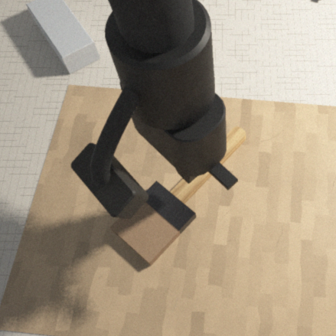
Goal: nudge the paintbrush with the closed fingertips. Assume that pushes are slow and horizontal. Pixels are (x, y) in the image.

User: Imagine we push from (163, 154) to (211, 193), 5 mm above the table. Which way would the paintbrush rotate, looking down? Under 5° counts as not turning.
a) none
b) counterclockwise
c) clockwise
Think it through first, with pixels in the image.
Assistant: In the image, it goes mostly right.
The center of mass is at (175, 200).
The push's line passes above the center of mass.
Pushing right, above the center of mass, turns it clockwise.
Answer: c
